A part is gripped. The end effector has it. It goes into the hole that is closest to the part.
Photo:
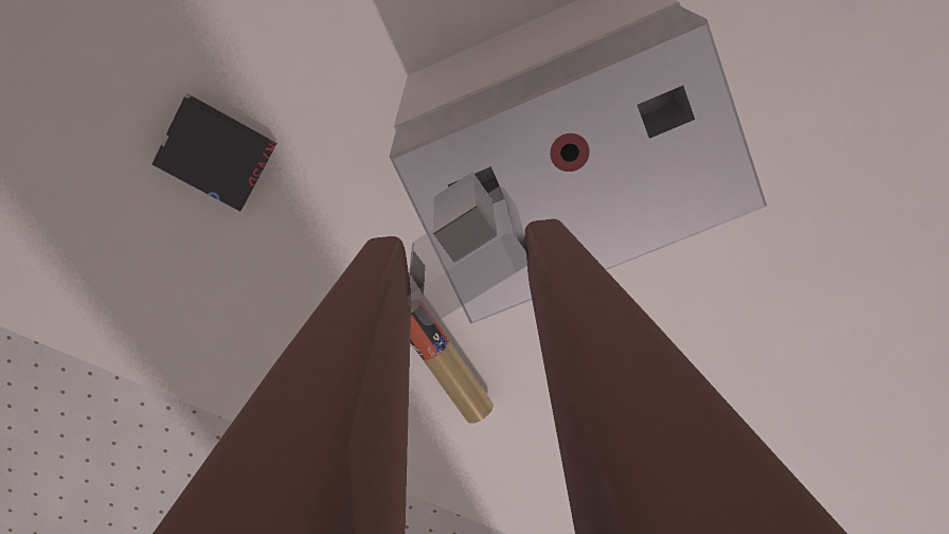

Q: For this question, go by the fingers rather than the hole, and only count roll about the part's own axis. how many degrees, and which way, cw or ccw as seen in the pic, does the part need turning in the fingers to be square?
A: 28° cw
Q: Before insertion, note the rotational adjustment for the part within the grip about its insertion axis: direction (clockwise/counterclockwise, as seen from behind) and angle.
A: Clockwise, 28°
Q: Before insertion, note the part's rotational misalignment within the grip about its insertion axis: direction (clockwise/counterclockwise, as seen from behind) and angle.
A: Counterclockwise, 28°
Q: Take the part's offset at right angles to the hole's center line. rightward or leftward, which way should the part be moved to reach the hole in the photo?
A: rightward
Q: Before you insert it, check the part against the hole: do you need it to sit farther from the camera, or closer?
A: Farther
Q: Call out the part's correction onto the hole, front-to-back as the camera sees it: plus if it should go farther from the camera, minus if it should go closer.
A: +4.5 mm
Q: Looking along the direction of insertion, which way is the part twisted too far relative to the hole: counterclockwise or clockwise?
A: counterclockwise
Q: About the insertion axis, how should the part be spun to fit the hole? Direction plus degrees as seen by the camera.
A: CW 10°
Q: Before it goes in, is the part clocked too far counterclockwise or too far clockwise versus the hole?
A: counterclockwise
